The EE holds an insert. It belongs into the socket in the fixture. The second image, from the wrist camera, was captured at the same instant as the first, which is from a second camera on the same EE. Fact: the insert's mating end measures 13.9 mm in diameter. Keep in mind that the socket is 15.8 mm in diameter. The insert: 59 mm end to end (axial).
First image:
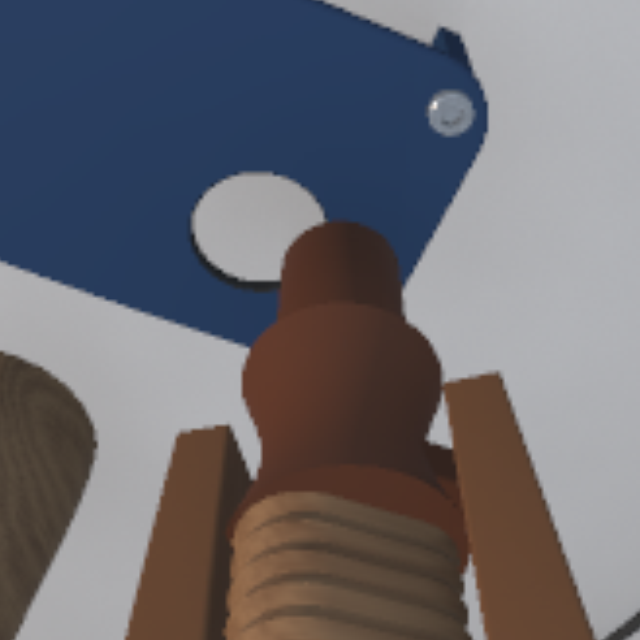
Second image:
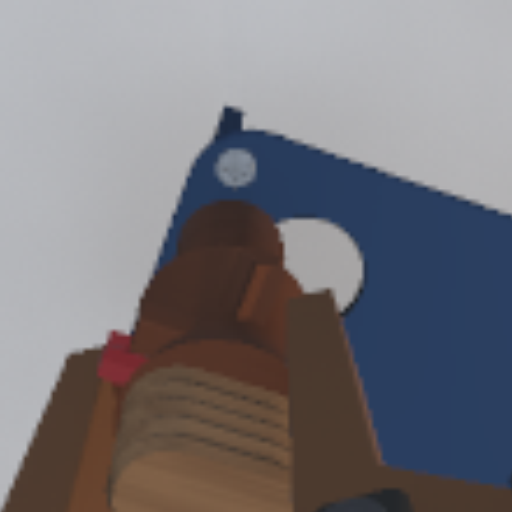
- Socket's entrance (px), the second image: [304, 274]
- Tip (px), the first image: [340, 270]
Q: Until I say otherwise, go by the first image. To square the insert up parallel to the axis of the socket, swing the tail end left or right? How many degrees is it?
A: Right, 1°
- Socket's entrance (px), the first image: [258, 234]
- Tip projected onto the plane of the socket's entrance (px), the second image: [230, 244]
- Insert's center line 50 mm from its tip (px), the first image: [348, 597]
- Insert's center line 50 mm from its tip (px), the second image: [214, 455]
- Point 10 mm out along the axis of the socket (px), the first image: [254, 283]
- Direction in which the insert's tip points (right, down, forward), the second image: [0.00, -0.19, 0.98]
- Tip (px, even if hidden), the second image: [230, 246]
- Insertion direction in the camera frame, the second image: [0.02, -0.12, 0.99]
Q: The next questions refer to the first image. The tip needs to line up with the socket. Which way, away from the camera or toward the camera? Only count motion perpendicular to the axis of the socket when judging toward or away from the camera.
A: Toward
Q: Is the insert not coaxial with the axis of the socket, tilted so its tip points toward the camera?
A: No
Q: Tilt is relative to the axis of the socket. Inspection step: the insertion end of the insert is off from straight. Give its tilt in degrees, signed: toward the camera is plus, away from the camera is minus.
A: -4°
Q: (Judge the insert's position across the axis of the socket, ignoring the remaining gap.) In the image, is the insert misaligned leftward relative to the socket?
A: No
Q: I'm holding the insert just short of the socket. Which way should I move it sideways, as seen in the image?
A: Left.
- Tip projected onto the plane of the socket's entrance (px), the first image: [340, 267]
